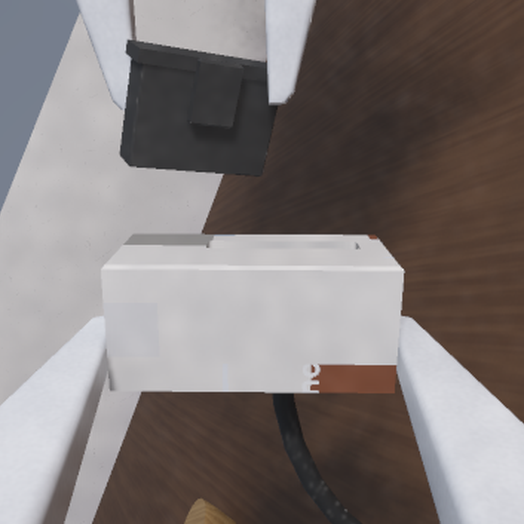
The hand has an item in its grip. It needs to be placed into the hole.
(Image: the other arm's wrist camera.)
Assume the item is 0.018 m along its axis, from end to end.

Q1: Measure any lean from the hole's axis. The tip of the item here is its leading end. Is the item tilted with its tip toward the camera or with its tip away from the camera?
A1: It's tilted 10° with its tip away from the camera.
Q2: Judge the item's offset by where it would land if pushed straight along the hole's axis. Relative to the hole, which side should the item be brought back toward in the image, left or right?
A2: Right
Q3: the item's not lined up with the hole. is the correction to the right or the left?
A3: to the right
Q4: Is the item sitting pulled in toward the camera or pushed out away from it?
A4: Pushed out away from the camera, 8.5 mm.
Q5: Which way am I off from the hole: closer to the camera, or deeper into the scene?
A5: Deeper into the scene.
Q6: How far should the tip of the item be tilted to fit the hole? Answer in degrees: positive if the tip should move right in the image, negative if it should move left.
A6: +12°
